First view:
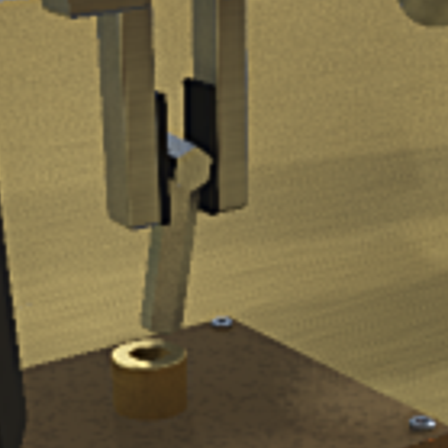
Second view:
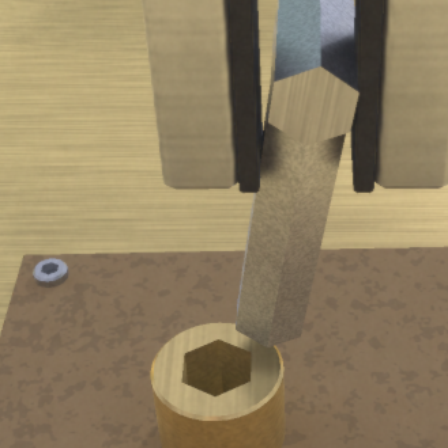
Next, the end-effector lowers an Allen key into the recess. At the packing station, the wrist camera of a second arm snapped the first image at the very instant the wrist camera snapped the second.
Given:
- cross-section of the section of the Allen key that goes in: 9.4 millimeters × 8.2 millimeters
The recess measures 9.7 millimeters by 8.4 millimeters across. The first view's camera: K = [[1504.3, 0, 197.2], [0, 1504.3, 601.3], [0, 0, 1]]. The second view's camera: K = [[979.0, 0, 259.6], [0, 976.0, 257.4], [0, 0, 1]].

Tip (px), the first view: (160, 328)
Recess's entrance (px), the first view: (148, 353)
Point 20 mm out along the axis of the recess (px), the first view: (144, 264)
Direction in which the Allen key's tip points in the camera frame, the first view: [-0.13, 0.87, 0.48]
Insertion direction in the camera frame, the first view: [0.03, 0.86, 0.51]
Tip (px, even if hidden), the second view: (268, 322)
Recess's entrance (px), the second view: (217, 367)
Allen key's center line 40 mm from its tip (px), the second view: (318, 50)
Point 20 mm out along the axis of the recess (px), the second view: (205, 243)
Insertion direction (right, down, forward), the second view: [0.03, 0.76, 0.65]
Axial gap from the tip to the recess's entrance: 2.6 mm
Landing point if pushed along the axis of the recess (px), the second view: (268, 337)
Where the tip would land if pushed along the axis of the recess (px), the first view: (160, 340)
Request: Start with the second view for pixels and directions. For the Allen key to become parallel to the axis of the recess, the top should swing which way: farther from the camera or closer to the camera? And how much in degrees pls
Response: Farther, 4 deg
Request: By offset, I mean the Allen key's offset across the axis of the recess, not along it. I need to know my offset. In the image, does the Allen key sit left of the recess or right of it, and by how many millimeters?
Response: Right of it, 6.7 mm
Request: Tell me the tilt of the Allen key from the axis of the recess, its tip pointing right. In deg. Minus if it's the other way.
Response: -8
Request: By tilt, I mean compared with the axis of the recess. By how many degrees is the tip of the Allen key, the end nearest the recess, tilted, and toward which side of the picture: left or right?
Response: 8° to the left
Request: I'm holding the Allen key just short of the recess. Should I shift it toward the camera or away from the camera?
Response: I should shift it toward the camera.
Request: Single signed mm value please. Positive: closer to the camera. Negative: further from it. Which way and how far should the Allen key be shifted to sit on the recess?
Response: 4.6
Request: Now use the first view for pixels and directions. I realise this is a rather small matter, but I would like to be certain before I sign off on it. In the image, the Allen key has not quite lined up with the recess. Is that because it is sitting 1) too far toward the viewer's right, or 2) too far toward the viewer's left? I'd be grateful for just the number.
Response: 1
